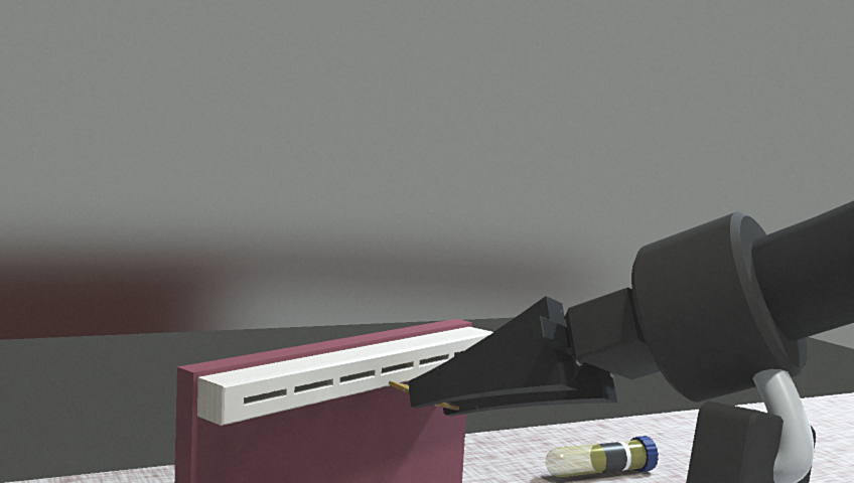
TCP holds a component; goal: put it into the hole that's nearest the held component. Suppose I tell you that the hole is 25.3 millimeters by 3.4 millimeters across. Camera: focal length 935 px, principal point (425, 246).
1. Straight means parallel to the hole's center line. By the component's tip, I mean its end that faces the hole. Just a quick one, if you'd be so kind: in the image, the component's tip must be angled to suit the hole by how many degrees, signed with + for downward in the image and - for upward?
+6°

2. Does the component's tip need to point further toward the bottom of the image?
Yes

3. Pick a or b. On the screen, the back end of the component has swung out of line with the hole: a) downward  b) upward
a

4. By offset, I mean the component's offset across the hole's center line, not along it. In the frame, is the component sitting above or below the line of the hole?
Below

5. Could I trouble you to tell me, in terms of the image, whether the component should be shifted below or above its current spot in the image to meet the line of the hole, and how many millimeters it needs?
Above, 8.6 mm

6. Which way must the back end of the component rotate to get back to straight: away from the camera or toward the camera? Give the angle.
Toward the camera, 5°

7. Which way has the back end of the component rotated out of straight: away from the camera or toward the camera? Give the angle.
Away from the camera, 5°

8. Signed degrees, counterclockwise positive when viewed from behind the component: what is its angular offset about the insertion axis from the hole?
-19

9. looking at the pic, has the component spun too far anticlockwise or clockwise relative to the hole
clockwise
